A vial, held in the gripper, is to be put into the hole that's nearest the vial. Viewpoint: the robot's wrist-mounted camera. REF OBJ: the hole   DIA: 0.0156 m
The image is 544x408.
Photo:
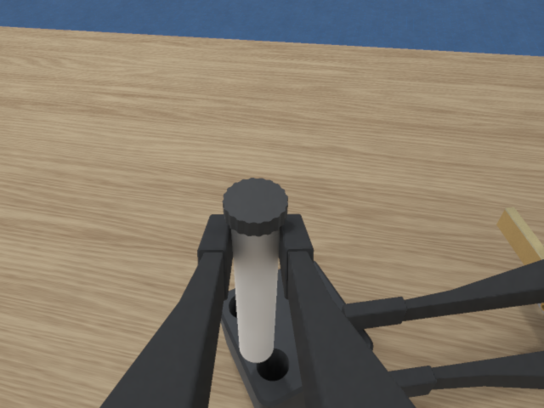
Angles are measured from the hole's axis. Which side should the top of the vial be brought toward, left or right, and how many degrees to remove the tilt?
Left, 4.1°
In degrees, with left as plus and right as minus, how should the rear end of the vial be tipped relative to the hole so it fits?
+4.1°
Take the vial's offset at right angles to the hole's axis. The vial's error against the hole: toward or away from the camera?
Away
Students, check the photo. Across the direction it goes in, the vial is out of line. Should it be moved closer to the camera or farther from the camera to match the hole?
Closer
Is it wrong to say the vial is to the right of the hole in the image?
Yes
